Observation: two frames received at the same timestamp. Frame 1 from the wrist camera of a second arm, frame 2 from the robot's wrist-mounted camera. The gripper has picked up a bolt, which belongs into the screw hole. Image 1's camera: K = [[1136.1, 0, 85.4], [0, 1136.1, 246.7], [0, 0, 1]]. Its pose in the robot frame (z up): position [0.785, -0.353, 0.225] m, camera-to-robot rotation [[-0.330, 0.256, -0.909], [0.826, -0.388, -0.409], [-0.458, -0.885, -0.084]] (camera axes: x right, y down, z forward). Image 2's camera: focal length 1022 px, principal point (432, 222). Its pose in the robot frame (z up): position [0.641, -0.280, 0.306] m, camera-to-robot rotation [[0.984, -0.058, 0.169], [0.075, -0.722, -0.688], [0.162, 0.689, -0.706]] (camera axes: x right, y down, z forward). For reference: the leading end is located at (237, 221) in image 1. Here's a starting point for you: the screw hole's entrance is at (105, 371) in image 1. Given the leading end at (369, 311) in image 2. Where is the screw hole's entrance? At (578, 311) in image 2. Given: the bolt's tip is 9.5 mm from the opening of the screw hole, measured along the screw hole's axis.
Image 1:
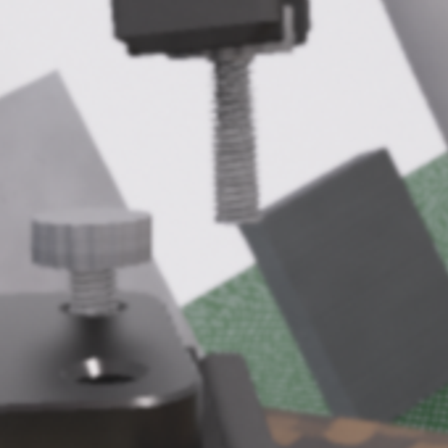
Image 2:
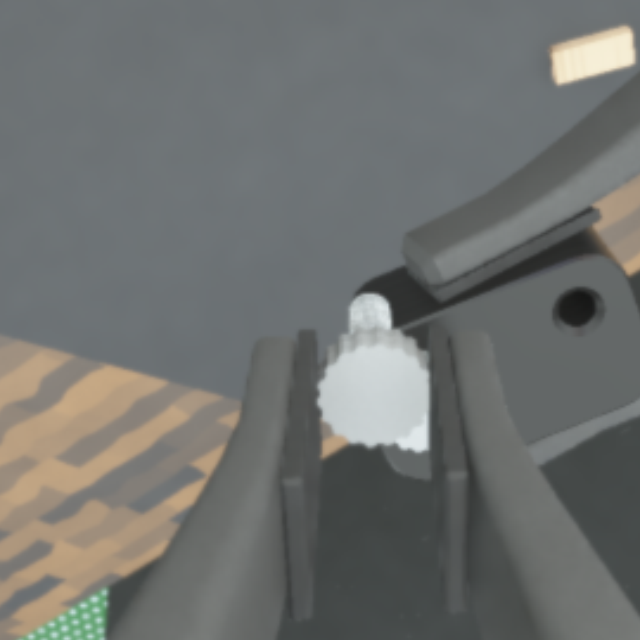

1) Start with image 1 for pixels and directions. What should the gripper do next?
Shift the bolt 14.1 mm to the left and 30.8 mm toward the viewer. Then slide it straight in.
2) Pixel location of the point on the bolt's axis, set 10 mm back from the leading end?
(234, 137)
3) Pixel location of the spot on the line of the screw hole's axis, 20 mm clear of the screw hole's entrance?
(100, 160)
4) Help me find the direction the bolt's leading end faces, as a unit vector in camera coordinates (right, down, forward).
[0.06, 0.99, 0.15]
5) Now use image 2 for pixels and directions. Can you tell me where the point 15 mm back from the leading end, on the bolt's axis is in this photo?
(372, 360)
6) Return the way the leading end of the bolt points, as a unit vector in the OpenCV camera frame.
[-0.09, -0.35, 0.93]
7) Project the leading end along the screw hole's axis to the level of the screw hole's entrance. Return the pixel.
(367, 286)
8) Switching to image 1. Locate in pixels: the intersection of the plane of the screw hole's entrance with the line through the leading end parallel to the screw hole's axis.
(237, 300)
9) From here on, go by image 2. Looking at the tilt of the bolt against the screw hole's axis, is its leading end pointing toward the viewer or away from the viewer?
Toward
